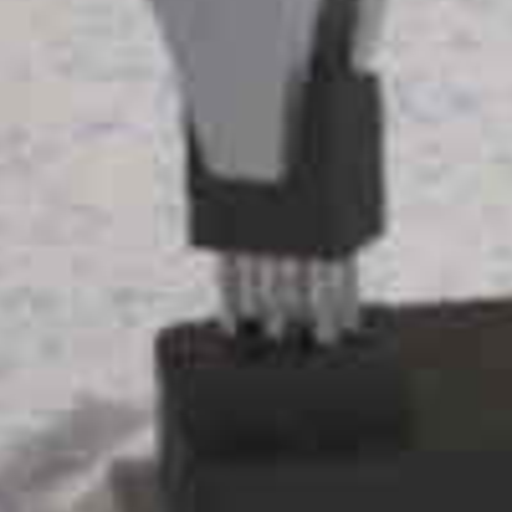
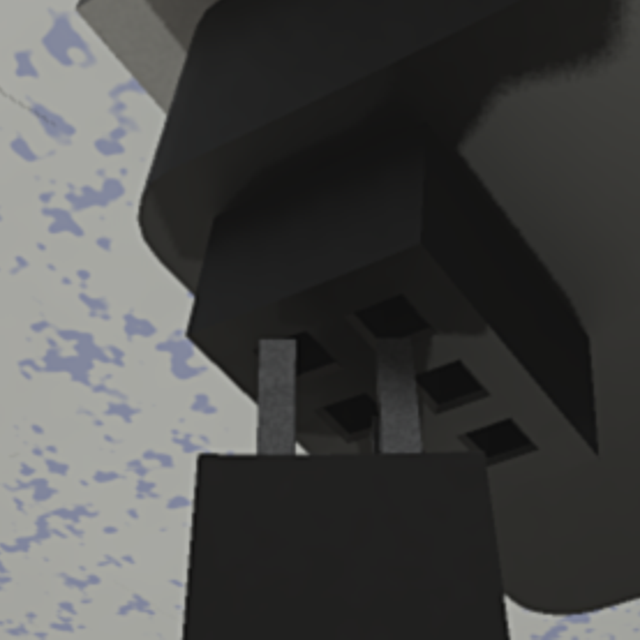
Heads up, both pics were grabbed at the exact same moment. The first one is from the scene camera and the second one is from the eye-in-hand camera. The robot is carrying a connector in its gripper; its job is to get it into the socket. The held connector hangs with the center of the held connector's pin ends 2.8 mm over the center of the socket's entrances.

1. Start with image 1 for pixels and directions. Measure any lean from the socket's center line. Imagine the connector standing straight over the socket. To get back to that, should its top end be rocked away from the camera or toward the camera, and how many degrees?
Toward the camera, 7.3 degrees.
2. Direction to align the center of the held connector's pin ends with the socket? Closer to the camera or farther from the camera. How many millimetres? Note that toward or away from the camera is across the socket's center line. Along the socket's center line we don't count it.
Farther, 4.3 mm
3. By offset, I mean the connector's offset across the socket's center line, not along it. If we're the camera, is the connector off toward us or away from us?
toward us
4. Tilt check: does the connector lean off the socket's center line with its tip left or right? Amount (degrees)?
Right, 1.0 degrees
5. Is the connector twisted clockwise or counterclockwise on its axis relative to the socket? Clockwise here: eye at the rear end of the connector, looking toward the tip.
Clockwise
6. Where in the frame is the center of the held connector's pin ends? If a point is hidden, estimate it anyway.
(290, 328)
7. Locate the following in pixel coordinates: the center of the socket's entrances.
(306, 333)
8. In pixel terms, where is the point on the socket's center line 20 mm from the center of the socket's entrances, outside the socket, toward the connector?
(304, 209)
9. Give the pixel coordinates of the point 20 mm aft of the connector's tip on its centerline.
(286, 197)
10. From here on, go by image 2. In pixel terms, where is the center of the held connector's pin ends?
(333, 426)
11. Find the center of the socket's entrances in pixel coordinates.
(401, 403)
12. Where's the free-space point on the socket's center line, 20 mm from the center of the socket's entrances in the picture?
(384, 635)
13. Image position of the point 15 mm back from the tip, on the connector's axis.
(337, 592)
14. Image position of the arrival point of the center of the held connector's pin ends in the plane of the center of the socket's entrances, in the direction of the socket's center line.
(337, 397)
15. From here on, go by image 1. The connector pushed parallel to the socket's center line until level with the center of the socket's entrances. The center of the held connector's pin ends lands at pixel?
(291, 345)
